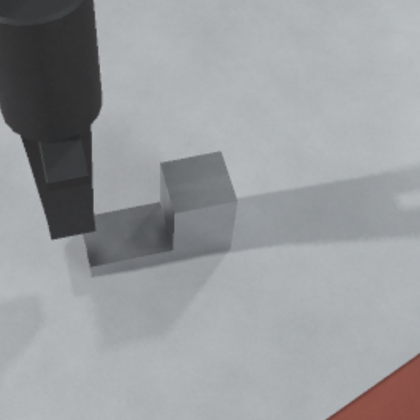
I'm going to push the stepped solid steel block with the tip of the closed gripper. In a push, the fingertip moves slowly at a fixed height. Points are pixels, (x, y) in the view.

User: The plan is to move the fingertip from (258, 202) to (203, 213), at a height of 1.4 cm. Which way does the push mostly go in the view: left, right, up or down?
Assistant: left

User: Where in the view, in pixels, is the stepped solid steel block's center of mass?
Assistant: (178, 215)

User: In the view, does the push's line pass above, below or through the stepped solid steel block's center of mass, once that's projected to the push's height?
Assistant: Through it

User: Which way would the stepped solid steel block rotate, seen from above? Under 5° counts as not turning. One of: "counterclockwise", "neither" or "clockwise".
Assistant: neither
